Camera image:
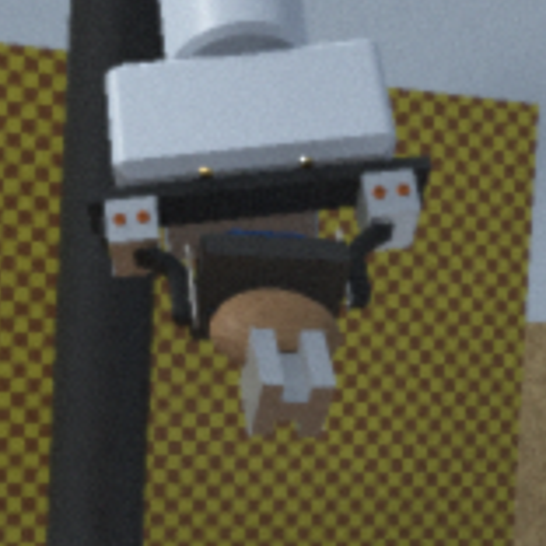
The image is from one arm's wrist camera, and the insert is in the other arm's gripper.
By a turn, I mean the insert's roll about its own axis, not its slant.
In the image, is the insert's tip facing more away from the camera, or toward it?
Toward
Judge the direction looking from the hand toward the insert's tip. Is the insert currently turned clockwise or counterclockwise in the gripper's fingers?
Counterclockwise
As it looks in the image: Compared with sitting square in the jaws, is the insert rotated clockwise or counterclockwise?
Clockwise
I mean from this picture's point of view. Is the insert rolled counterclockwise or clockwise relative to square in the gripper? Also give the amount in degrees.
11° clockwise
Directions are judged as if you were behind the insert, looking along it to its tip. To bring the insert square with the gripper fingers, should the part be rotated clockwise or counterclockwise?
Clockwise
